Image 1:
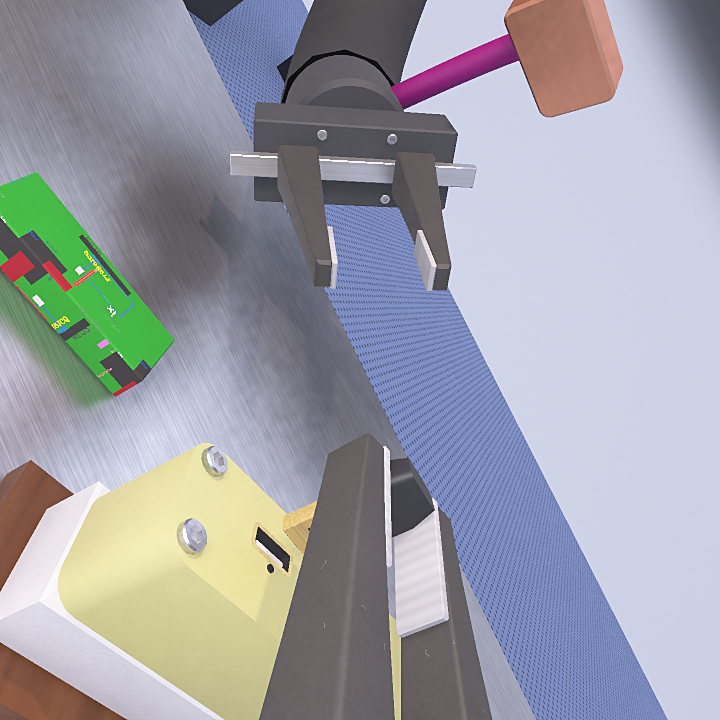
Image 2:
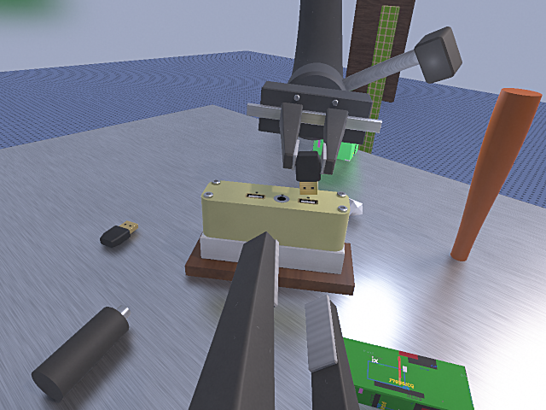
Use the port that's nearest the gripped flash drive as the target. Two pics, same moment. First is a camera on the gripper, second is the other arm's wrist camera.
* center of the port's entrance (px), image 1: (272, 549)
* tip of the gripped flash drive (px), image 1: (296, 539)
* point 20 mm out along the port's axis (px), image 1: (346, 518)
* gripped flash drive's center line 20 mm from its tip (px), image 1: (376, 504)
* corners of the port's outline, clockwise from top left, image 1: (257, 525), (290, 556), (287, 573), (254, 542)
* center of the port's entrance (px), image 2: (307, 201)
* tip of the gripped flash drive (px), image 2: (308, 193)
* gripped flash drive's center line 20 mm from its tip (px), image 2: (308, 168)
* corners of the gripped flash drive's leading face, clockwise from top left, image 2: (300, 191), (317, 191), (317, 195), (299, 195)
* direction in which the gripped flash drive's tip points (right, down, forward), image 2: [0.08, 0.80, 0.60]
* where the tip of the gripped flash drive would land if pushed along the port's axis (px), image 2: (307, 201)
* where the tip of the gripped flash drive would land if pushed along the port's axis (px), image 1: (273, 549)
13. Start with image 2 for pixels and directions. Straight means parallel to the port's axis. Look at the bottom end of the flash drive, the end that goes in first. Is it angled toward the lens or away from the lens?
away
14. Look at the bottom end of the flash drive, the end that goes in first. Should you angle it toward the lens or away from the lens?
toward
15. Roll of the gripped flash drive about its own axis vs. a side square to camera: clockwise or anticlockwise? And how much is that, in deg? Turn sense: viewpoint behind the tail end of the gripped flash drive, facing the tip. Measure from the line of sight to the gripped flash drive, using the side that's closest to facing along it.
3° clockwise
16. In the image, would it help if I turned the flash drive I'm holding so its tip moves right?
No
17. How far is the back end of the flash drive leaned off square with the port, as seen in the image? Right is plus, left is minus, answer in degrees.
-6°
